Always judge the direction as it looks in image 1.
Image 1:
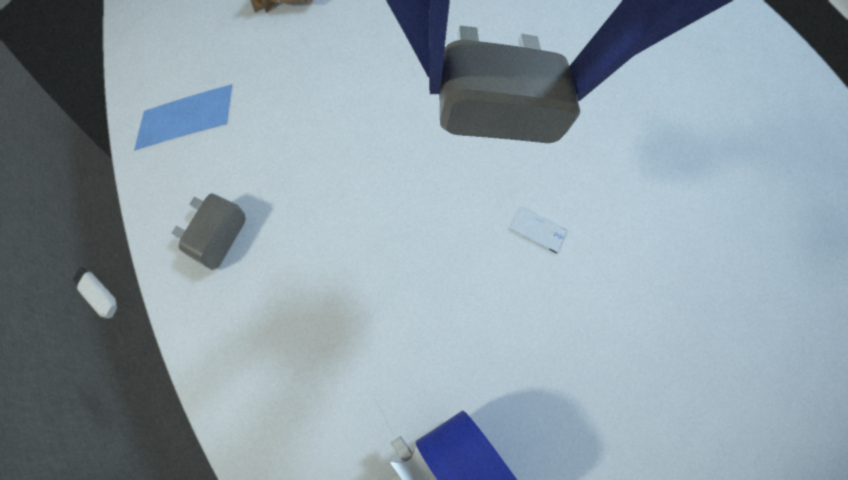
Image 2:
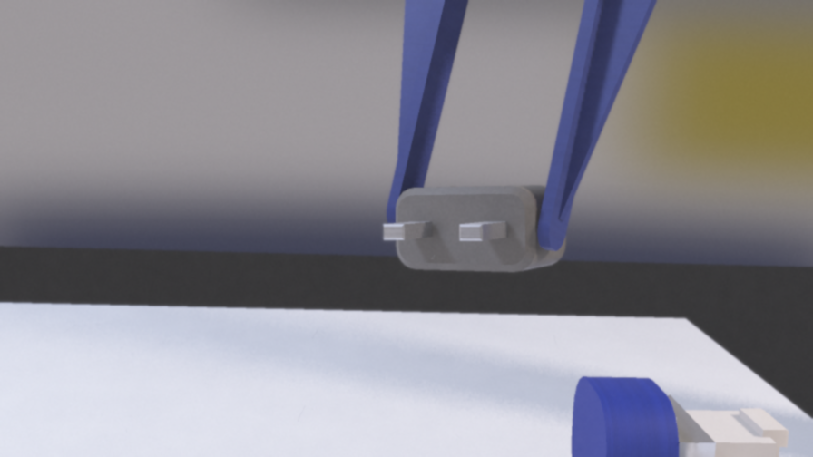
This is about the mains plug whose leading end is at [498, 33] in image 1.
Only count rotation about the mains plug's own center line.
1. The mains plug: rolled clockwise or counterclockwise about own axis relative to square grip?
Clockwise
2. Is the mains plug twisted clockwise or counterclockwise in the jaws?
Clockwise
